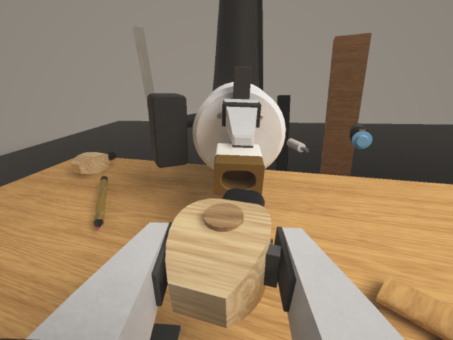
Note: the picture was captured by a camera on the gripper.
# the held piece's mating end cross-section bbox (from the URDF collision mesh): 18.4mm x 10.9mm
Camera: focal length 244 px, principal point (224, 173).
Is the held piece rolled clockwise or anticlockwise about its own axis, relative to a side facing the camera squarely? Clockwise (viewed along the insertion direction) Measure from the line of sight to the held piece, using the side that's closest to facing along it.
Anticlockwise

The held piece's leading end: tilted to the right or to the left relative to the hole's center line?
Right

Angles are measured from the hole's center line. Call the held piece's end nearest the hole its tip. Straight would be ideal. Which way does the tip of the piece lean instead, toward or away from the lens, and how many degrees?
Away from the lens, 2°

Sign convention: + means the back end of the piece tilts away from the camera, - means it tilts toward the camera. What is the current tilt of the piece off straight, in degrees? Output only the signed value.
-2

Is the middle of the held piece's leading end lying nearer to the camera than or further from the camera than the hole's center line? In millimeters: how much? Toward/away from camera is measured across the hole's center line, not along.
4 mm nearer

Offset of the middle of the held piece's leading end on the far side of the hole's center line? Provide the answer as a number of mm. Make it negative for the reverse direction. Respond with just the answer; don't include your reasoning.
-4

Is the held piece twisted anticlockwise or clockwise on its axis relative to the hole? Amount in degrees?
3° anticlockwise

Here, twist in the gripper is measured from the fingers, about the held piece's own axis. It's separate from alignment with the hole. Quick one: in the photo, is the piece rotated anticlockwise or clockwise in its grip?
It's rotated anticlockwise in its grip.

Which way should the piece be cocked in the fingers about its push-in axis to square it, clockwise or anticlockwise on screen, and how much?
clockwise, 3°
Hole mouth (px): (238, 180)
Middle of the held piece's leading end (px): (244, 199)
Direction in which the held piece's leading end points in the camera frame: [0.30, -0.43, 0.85]
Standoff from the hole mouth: 26 mm
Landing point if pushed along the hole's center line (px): (242, 173)
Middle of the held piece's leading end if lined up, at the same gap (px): (239, 207)
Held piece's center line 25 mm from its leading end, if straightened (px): (247, 238)
